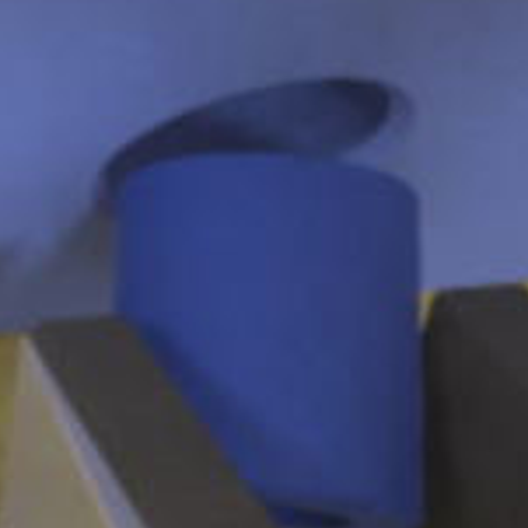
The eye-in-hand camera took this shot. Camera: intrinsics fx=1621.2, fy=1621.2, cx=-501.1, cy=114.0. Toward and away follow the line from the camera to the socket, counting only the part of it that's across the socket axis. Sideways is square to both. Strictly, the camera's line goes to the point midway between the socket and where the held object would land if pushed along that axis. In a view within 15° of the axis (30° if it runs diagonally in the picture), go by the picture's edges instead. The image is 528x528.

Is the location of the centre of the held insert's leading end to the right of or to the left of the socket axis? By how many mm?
0 mm
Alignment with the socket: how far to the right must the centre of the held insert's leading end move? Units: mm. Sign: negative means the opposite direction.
0
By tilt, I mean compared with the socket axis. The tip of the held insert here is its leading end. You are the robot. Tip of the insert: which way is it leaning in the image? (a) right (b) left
a
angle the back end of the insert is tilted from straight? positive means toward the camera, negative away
-2.5°
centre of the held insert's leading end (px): (264,198)
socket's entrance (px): (249,158)
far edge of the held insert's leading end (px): (280,237)
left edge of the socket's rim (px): (109,199)
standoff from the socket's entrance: 3 mm
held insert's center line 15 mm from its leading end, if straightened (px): (336,392)
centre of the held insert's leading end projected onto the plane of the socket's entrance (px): (249,157)
